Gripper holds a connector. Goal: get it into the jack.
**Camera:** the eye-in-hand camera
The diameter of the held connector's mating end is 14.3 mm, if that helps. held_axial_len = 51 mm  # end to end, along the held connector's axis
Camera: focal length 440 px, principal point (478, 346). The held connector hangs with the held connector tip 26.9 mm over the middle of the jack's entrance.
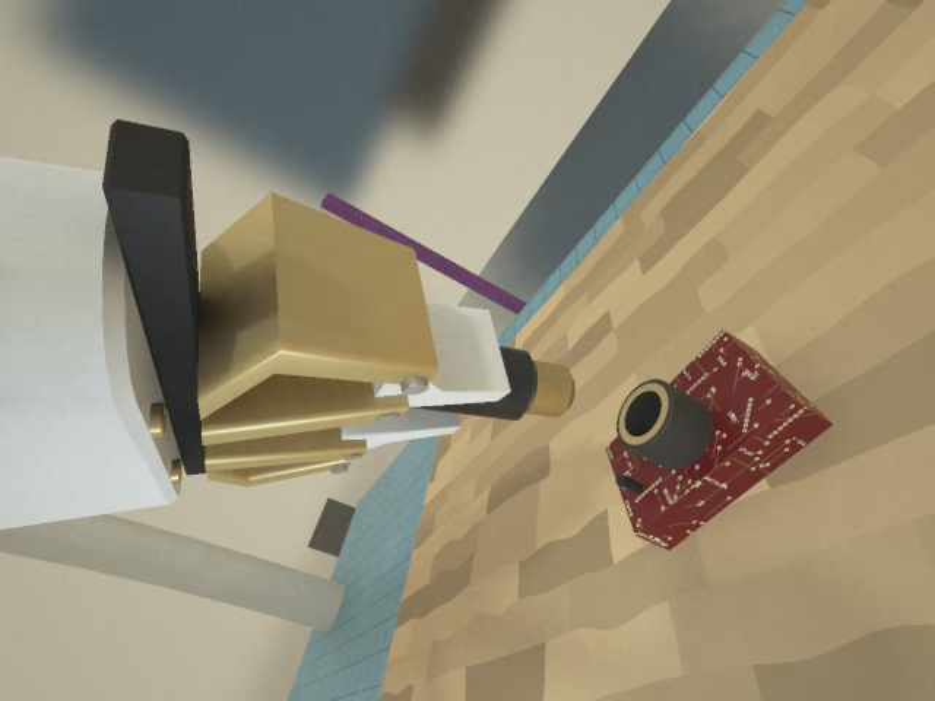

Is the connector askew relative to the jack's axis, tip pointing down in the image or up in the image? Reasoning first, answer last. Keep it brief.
Tip at (565, 392)
10 mm back along its center line: (532, 387)
If it were straight, that would be at (535, 376)
The difference has a component of 10.7 px down in the image
At about 3.74 px/mm, that's 10.7 / 3.74 = 2.9 mm
Its rear end leans asin(2.9 / 10) = 17° that way, so its tip points up in the image
Answer: up
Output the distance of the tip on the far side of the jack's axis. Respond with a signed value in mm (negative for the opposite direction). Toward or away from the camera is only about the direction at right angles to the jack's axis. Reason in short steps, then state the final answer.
Tip at (565, 392), jack at (642, 413)
Gap along the axis ≈ 26.9 mm
Pushed straight in, it lands at (641, 430)
Its miss has a component of 7.4 px closer to the camera
Scale that way ≈ 2.21 px/mm
Offset = 7.4 / 2.21 = 3.3 mm
Answer: -3.3
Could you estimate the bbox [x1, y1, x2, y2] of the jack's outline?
[624, 390, 661, 436]
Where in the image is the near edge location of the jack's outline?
(657, 420)
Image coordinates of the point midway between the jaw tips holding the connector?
(468, 376)
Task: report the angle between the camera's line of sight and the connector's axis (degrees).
62 degrees
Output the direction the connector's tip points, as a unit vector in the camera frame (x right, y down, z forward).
[0.95, 0.16, 0.28]
